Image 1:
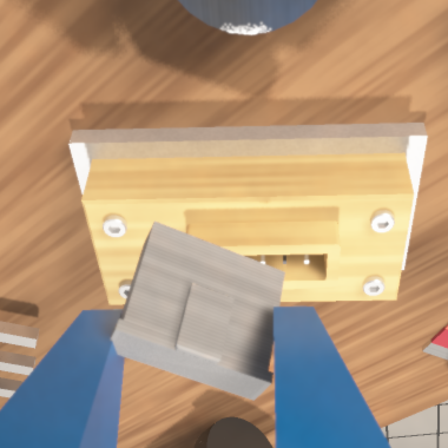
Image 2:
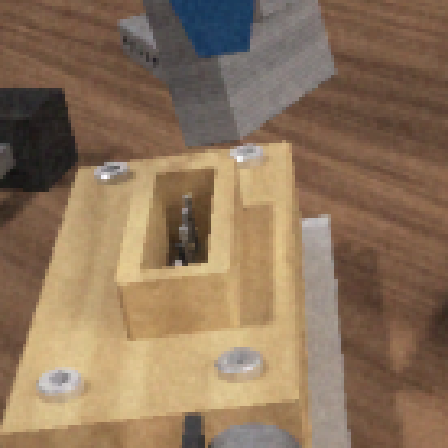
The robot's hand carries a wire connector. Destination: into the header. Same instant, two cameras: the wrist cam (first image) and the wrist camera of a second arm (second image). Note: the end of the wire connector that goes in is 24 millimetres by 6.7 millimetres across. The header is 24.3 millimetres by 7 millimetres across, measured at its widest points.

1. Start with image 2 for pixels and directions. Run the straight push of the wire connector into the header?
Not yet. Swing the wire connector's rear end 6.8° to the right and 9.6° nearer to the camera, pivoting on its leading end. Twist it 25.4° anticlockwise, as seen from its rear end. Move the wire connector 11.1 mm to the left and 7.1 mm nearer to the camera. Then slide it straight in.
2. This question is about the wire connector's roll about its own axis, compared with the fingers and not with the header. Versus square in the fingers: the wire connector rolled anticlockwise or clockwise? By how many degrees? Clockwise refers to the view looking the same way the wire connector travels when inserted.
24.8° clockwise
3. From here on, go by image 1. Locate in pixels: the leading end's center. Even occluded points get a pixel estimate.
(215, 256)
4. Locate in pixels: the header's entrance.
(263, 268)
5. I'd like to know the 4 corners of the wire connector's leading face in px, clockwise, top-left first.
(154, 219), (285, 270), (269, 289), (144, 241)
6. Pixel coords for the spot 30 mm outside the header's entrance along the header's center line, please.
(263, 397)
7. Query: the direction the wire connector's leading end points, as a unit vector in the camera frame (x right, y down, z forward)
[0.15, -0.82, 0.55]
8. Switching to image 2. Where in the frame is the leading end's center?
(265, 110)
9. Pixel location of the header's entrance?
(180, 215)
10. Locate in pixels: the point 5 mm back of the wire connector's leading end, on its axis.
(253, 66)
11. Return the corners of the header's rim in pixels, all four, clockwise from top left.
(156, 173), (215, 166), (207, 263), (138, 271)
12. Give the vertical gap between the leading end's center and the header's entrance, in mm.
7.5
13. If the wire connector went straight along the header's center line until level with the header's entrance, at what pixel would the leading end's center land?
(274, 173)
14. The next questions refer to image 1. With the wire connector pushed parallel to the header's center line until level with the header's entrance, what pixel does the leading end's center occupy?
(216, 227)
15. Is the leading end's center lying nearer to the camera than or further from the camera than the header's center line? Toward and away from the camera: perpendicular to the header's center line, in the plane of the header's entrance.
Nearer
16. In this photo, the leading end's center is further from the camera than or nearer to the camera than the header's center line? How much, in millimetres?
9.8 mm nearer
